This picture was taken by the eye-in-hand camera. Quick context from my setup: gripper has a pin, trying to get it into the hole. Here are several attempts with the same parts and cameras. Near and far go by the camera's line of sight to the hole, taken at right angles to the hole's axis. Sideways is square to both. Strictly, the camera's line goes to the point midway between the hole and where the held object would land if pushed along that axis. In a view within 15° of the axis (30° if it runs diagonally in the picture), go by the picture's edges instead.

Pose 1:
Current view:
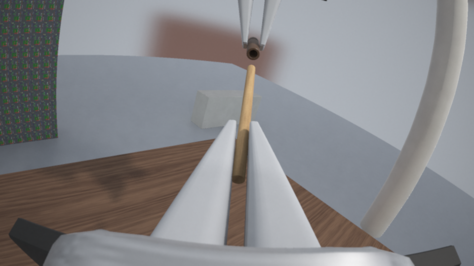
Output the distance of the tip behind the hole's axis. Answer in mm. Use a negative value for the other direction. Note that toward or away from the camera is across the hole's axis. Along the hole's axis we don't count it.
-1
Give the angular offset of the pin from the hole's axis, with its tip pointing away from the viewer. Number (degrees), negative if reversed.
-6
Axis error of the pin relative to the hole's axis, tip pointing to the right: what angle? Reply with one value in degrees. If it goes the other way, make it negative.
3
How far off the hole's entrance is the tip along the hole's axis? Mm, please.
28 mm

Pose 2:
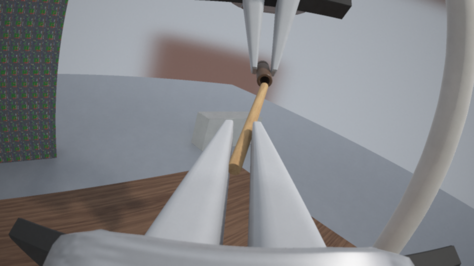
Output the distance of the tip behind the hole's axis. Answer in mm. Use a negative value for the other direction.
2
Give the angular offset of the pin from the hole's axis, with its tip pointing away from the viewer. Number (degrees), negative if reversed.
2
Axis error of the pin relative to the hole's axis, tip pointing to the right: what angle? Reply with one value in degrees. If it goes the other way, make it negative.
9
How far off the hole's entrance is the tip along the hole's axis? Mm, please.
2 mm

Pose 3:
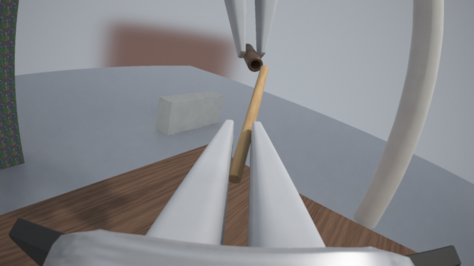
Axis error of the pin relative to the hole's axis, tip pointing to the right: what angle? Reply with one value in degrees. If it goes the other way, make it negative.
20
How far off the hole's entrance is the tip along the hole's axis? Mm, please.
6 mm

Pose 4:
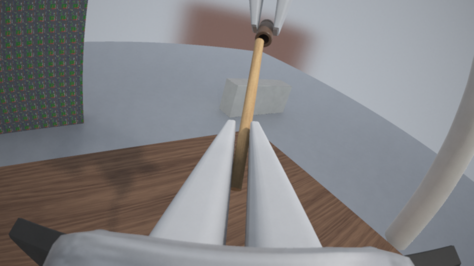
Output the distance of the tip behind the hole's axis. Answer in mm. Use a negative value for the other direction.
1
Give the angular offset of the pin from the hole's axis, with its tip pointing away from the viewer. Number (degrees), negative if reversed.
-21
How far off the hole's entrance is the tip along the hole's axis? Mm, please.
3 mm

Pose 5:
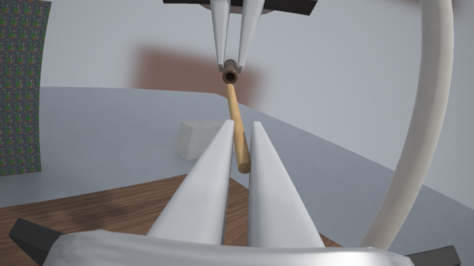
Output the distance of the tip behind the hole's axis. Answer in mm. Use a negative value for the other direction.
5
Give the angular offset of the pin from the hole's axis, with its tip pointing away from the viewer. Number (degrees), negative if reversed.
0
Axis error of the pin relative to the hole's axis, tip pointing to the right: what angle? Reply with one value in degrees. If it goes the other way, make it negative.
-4
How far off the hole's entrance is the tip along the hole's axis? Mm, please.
3 mm

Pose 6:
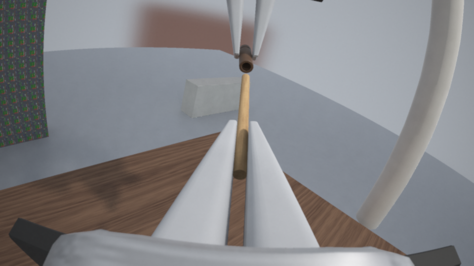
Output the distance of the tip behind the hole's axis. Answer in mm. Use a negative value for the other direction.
-1
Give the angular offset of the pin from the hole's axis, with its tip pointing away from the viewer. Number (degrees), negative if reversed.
4
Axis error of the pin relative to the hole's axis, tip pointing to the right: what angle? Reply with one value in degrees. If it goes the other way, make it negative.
3
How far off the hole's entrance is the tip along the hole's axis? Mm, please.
15 mm

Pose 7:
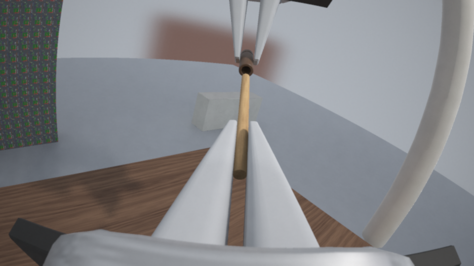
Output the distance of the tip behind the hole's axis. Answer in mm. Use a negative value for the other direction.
0
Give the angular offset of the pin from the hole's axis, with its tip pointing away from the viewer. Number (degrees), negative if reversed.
0
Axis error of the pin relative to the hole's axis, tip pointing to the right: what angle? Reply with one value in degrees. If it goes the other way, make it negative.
0
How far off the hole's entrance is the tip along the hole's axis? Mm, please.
10 mm

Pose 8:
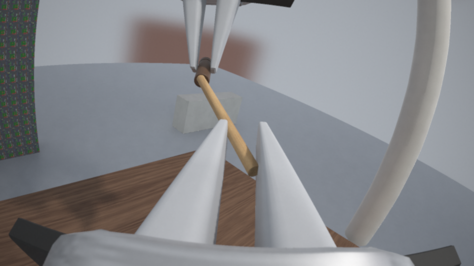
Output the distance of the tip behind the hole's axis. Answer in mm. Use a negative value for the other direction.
-2
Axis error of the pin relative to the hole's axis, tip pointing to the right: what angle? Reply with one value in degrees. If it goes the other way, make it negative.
-17
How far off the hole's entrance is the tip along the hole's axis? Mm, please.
3 mm
